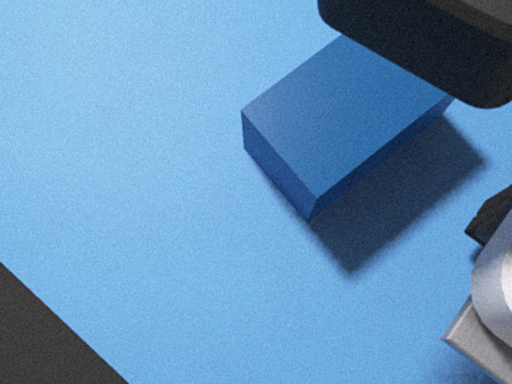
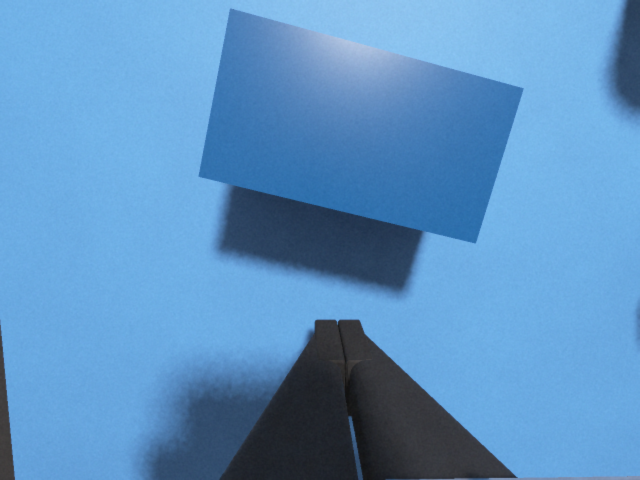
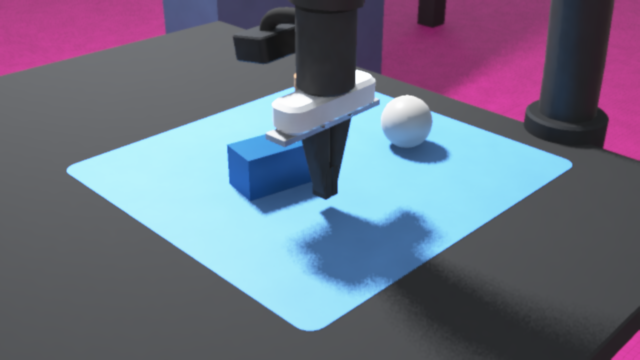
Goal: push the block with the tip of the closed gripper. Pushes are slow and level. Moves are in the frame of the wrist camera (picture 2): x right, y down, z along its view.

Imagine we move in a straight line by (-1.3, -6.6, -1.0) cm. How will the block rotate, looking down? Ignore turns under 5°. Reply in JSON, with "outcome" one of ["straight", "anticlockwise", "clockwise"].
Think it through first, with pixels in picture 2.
The push goes from (337, 341) to (301, 156).
In picture 2, it goes mostly up.
The center of mass is at (350, 143).
The push's line passes left of the center of mass.
Pushing up, left of the center of mass, turns it clockwise.
Answer: {"outcome": "clockwise"}
